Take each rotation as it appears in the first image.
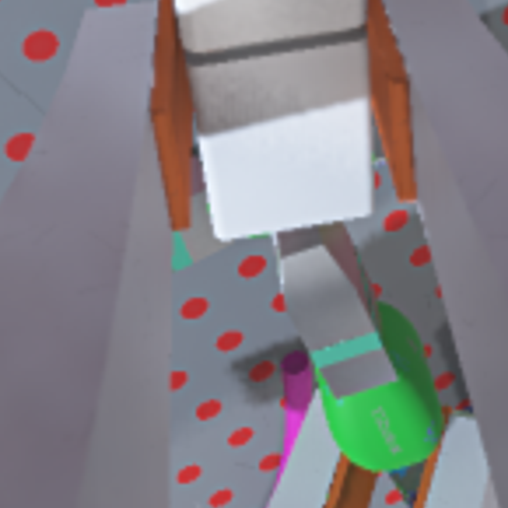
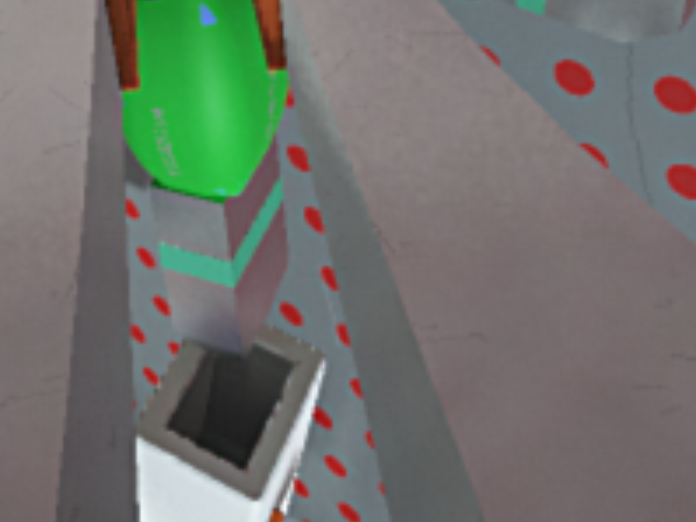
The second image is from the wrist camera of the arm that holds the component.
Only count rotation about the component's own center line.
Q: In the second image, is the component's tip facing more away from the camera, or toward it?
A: Away
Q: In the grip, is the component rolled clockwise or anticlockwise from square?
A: Anticlockwise
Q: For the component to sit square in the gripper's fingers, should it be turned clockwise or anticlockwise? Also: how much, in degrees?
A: Clockwise, 29.8 deg
